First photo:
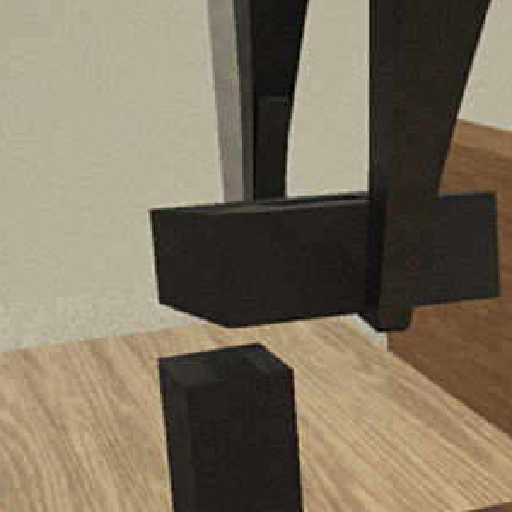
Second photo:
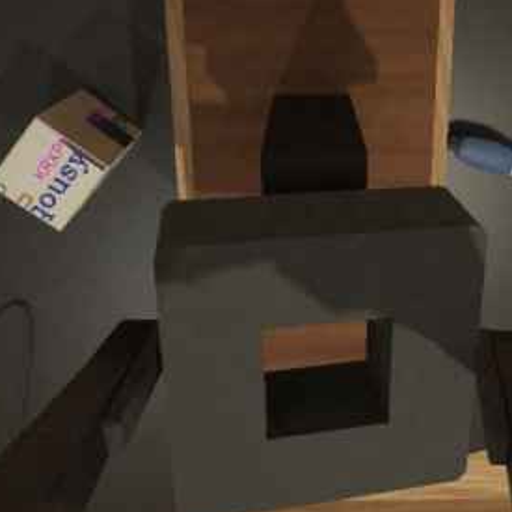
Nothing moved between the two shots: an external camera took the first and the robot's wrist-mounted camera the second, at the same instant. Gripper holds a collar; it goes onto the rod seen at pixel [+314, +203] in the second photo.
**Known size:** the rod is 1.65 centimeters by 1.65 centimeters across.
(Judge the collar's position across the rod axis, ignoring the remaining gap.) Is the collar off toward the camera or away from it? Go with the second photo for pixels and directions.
away

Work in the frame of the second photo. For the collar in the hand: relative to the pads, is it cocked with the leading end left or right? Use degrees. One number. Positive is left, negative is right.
15

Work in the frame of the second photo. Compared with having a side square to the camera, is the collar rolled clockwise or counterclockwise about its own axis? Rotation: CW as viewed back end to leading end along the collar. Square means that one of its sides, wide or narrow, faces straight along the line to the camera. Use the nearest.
Clockwise

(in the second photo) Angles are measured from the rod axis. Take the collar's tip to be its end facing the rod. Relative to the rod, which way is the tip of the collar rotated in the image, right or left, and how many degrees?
Left, 8 degrees

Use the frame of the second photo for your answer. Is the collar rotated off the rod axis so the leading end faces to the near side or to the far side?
Near side

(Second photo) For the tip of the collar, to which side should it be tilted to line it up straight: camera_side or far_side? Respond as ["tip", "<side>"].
["tip", "far_side"]

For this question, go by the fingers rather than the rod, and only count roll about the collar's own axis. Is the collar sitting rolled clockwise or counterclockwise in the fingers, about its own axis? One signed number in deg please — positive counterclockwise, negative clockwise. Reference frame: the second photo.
0
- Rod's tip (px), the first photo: (223, 363)
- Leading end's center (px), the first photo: (321, 300)
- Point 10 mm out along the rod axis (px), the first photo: (218, 299)
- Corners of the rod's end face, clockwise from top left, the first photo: (157, 358), (259, 342), (293, 368), (184, 387)
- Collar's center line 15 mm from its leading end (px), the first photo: (314, 202)
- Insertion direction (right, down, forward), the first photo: [0.05, 0.95, 0.31]
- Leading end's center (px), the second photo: (313, 319)
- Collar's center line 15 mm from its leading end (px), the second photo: (329, 378)
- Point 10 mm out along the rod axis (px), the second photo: (315, 227)
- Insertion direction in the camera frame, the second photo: [-0.10, -0.30, 0.95]
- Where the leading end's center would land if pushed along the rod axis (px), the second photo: (312, 295)
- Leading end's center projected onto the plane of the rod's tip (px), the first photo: (324, 347)
